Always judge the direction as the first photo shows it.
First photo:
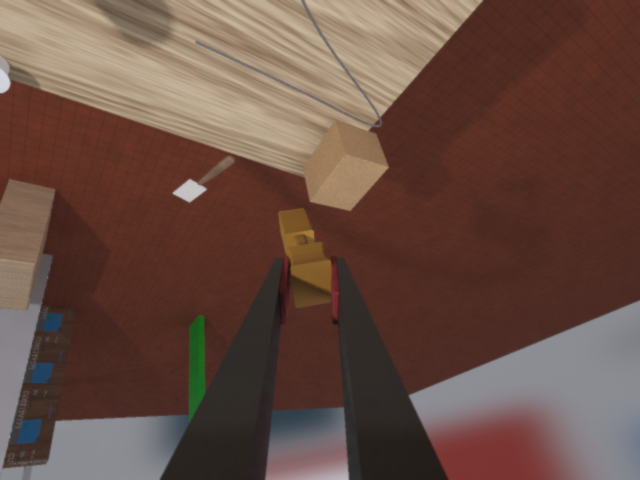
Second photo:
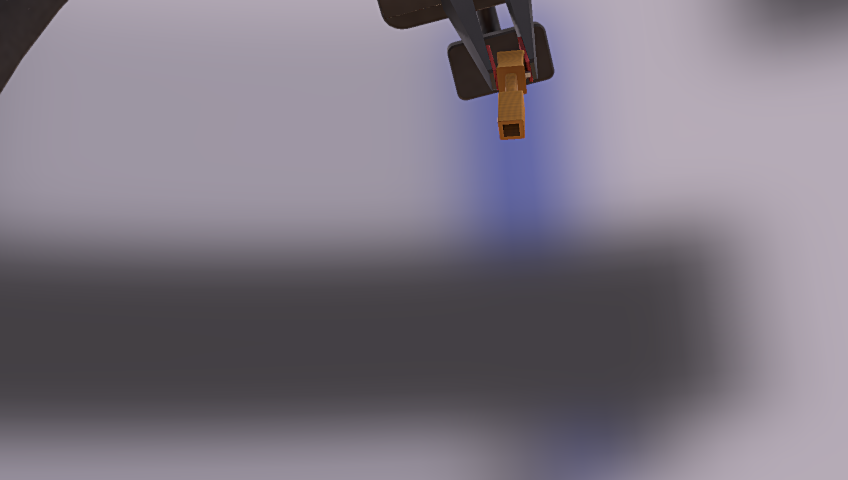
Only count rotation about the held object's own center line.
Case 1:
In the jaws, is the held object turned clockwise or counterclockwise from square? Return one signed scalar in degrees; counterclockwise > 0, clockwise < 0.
3.9
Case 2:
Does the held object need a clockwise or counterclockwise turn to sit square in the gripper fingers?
clockwise
